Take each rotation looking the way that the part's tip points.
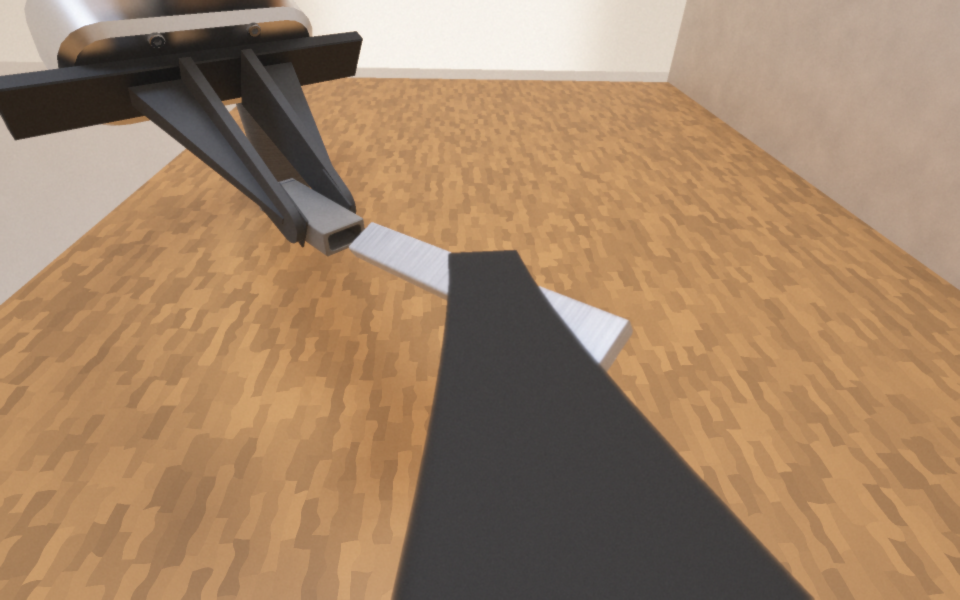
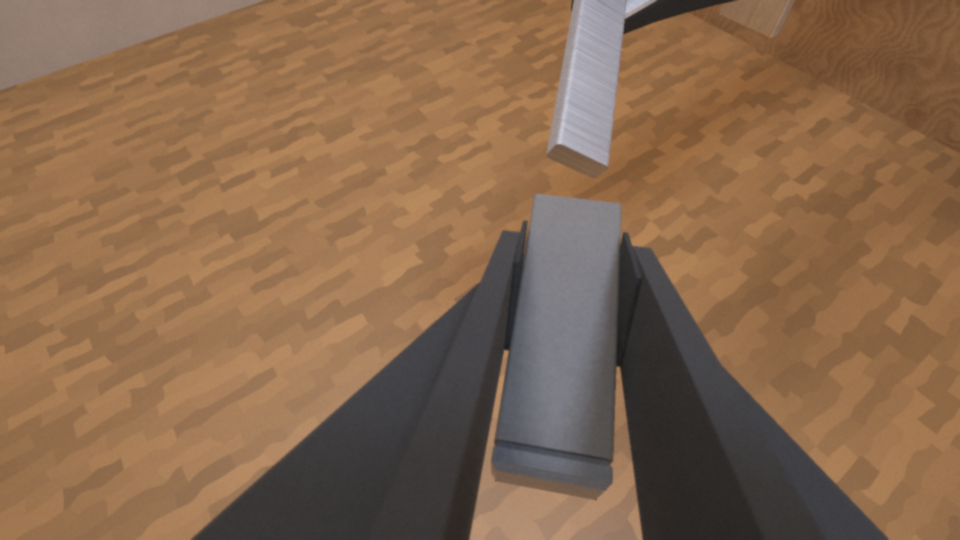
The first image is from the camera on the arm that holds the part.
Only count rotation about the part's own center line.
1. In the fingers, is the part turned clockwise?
No
